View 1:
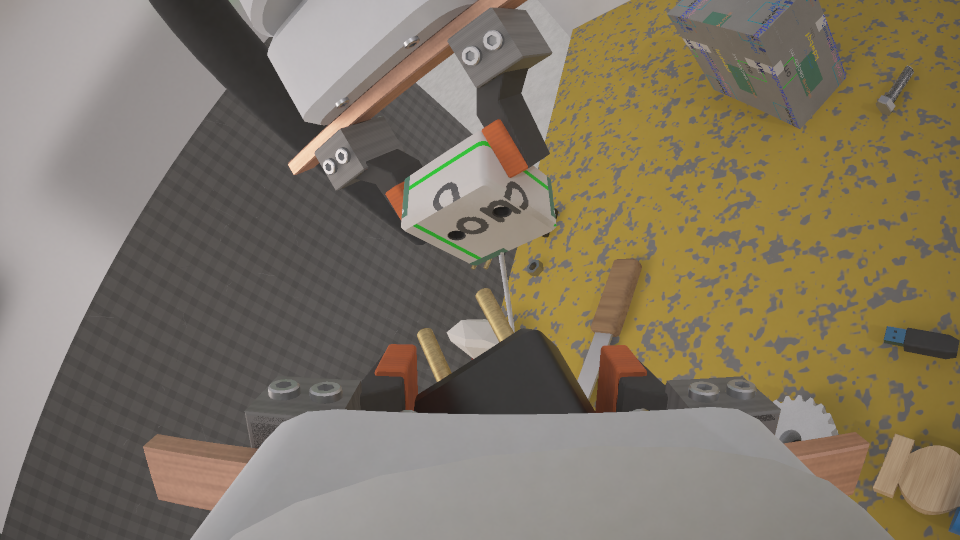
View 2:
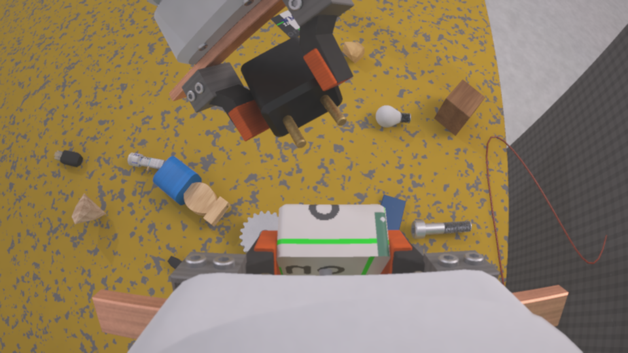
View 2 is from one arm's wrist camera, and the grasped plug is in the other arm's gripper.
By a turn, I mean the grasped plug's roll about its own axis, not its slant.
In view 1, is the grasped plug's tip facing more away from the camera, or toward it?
away

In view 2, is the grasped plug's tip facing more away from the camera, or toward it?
toward

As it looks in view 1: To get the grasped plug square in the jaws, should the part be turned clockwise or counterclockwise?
clockwise

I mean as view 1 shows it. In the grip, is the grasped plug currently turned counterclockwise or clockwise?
counterclockwise

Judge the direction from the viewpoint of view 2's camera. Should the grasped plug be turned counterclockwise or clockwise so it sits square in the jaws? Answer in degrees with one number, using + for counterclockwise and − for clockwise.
+27
